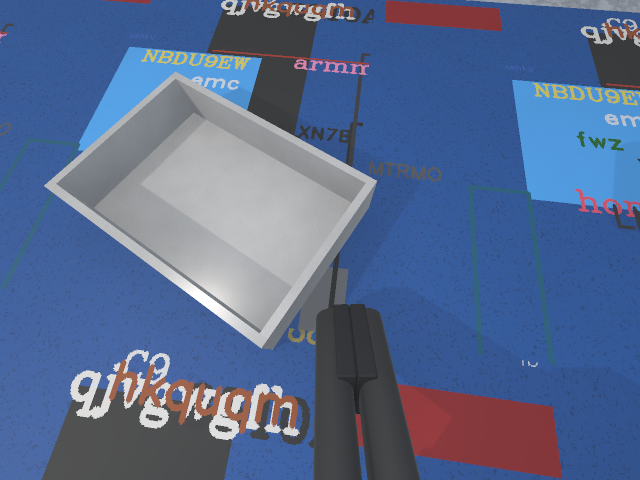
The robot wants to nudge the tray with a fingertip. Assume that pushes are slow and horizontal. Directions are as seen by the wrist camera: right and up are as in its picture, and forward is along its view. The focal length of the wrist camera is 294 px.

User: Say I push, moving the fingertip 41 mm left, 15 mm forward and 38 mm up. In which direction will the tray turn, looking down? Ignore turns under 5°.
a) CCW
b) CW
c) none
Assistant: c
